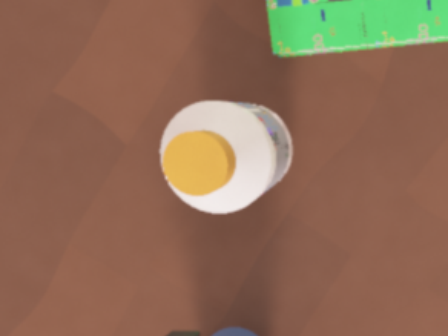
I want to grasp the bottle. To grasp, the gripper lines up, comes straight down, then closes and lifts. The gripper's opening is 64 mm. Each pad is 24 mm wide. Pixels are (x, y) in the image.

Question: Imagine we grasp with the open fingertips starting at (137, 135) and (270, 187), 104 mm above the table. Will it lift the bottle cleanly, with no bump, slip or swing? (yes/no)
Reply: yes
